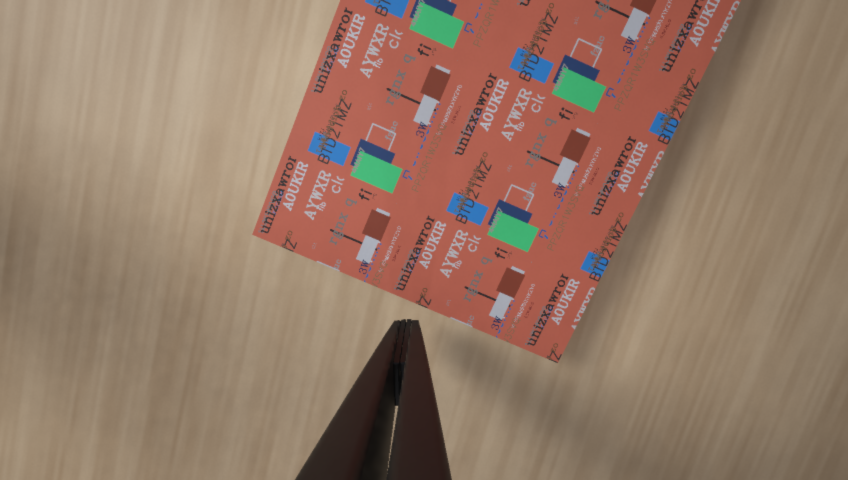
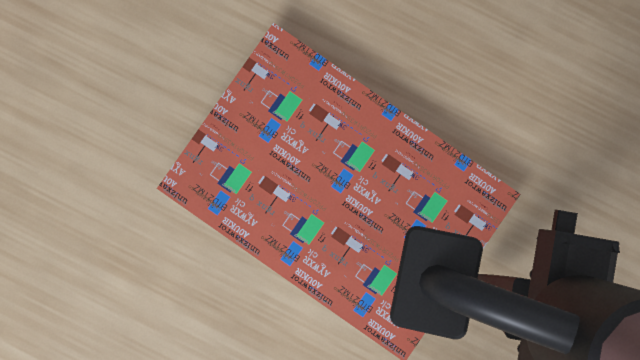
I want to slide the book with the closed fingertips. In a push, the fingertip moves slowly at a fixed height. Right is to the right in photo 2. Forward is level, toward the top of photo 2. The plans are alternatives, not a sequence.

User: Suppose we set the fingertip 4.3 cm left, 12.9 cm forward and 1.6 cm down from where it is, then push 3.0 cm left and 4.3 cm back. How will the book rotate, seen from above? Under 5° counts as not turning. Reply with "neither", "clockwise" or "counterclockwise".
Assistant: neither

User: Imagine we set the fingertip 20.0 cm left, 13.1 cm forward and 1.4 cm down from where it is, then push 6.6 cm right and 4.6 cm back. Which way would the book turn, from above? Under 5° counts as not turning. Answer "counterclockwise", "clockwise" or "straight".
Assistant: straight

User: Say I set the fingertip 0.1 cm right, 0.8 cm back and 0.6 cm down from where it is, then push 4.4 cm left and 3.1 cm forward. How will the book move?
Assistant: It slides along with almost no turn.

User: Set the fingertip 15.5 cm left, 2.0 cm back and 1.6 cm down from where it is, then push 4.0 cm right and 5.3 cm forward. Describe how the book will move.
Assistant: It slides along with almost no turn.

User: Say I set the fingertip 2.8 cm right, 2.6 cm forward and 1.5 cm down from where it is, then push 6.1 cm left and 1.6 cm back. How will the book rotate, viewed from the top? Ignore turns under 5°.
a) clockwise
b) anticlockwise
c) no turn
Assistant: a

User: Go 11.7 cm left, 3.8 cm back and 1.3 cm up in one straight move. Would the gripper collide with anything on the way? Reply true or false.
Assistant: false

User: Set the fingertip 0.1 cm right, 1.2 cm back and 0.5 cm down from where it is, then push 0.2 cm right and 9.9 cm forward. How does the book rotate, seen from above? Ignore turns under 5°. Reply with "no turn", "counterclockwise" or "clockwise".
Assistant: counterclockwise

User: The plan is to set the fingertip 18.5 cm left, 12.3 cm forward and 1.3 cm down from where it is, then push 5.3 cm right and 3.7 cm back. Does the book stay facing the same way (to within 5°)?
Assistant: Yes.

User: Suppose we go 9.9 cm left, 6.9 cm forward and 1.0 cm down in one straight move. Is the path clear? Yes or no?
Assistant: No
